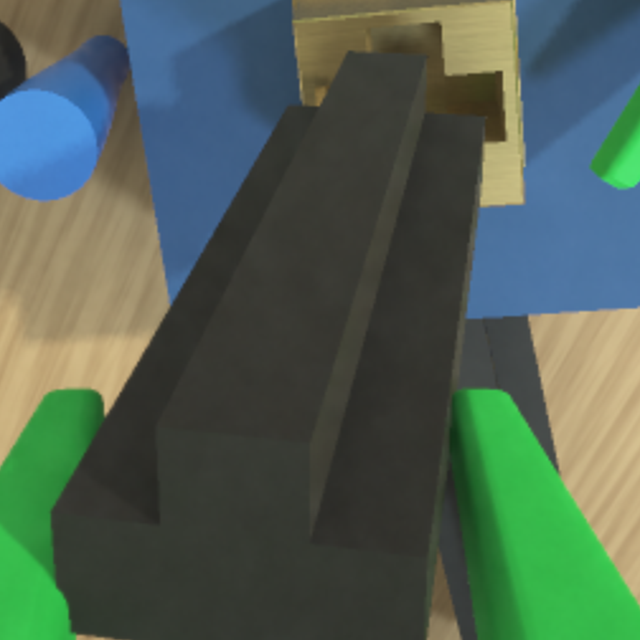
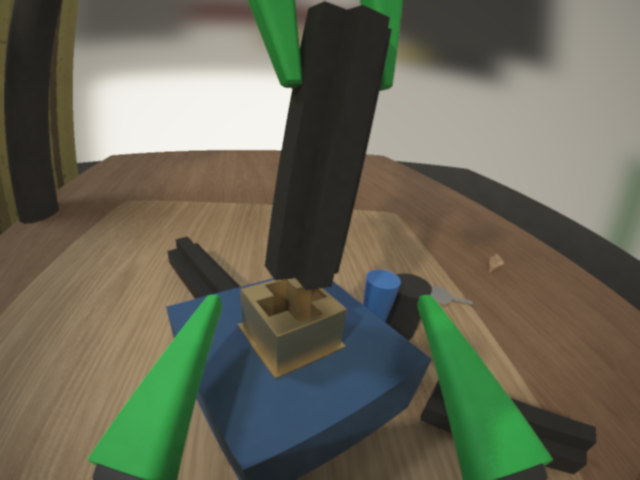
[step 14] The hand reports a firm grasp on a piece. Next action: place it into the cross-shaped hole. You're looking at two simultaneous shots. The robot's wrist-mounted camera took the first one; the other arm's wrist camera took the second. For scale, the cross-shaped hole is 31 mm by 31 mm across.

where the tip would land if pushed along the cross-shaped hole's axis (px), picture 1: (385, 117)
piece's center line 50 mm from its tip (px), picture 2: (323, 156)
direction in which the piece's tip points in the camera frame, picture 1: [0.19, -0.34, 0.92]
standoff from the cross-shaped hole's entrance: 14.5 mm
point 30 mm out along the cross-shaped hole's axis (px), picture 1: (412, 179)
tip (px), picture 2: (302, 269)
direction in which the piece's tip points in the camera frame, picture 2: [-0.18, 0.91, 0.38]
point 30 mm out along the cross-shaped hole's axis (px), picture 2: (296, 240)
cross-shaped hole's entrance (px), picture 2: (292, 299)
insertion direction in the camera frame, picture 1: [0.09, -0.34, 0.94]
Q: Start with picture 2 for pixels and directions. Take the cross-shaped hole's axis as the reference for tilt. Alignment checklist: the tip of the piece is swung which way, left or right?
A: left
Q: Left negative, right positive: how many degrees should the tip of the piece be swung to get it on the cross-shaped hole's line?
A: 5°
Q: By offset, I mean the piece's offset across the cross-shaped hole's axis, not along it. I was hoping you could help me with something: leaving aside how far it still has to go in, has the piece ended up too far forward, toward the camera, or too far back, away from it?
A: back
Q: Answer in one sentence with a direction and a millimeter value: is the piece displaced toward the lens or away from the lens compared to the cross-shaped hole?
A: It is displaced 2.5 mm away from the lens.
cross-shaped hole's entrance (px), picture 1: (410, 114)
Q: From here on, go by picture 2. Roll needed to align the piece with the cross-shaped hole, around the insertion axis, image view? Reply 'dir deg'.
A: ccw 7
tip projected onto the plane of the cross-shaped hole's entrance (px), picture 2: (299, 296)
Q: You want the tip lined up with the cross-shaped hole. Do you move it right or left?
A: left
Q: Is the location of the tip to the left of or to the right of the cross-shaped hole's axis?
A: right
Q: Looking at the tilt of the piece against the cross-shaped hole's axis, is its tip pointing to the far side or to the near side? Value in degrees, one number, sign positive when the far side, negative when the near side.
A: -3
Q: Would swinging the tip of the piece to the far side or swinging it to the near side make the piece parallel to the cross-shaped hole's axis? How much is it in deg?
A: far side, 3°
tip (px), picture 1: (384, 146)
